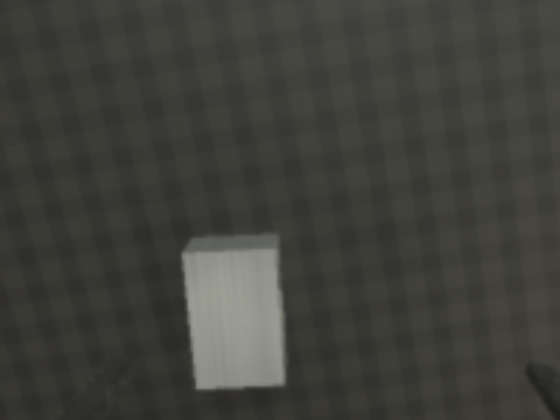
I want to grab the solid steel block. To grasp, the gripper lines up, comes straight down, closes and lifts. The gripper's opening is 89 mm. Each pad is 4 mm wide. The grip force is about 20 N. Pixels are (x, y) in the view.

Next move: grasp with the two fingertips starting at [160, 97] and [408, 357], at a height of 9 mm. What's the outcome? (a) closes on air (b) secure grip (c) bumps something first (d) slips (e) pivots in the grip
a
